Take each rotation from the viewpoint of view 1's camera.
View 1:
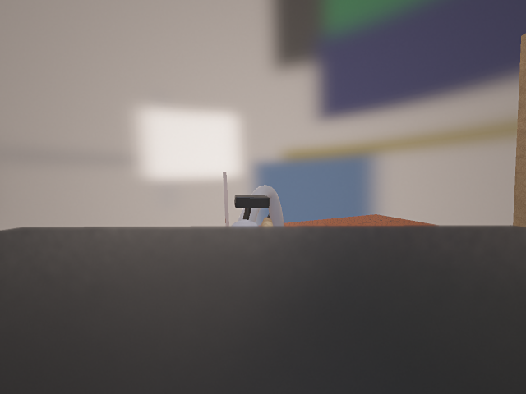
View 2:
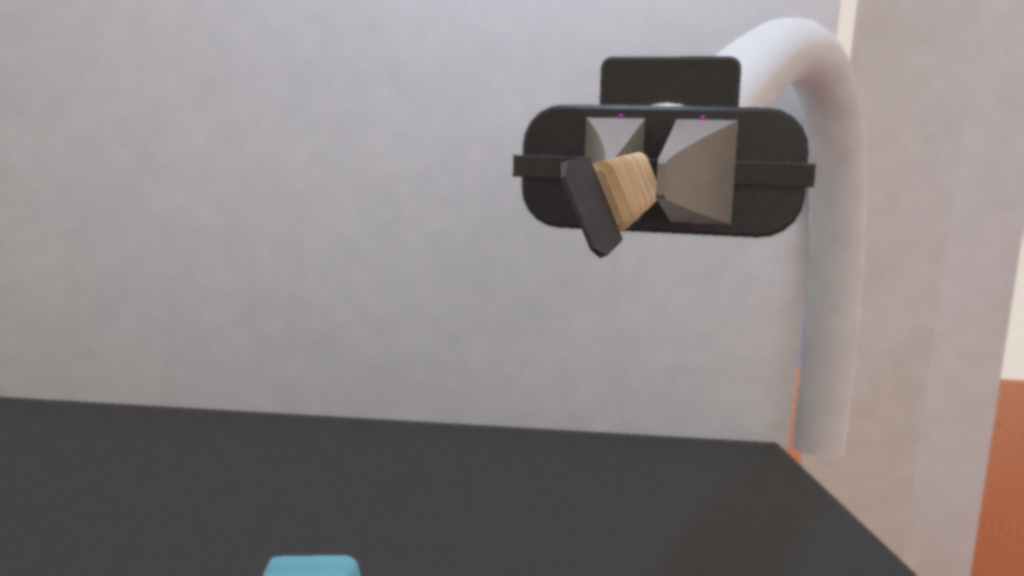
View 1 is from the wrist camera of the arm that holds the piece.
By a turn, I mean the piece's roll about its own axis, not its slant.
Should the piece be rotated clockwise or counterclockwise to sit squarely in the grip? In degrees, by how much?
24.6° counterclockwise
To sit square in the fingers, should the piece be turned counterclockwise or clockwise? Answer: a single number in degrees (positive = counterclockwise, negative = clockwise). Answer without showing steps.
24.6
